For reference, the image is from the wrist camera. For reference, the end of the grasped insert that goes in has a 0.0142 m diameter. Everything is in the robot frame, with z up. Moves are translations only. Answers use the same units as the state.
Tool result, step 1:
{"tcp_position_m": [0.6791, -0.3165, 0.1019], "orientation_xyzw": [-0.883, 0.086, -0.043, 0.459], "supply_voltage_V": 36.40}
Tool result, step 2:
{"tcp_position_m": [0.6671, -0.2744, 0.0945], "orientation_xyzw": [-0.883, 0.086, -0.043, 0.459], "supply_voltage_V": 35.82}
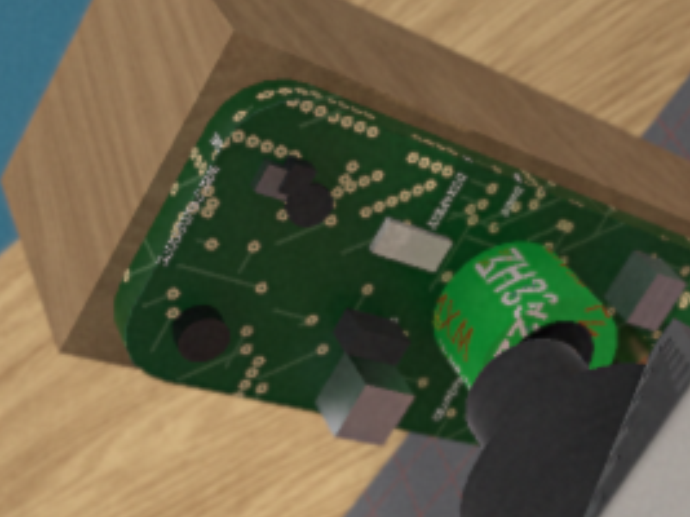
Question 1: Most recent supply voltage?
35.82 V
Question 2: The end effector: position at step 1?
[0.6791, -0.3165, 0.1019]
